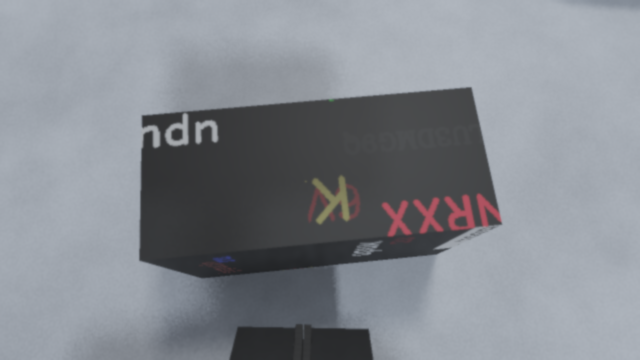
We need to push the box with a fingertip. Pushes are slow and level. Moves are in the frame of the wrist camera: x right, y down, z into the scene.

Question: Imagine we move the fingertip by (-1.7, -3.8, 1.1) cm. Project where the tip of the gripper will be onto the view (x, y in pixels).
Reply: (243, 206)

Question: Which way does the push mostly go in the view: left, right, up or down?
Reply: up

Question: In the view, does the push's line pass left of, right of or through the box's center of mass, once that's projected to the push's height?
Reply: Left of it

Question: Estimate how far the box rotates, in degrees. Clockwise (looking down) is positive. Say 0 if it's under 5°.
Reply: 23
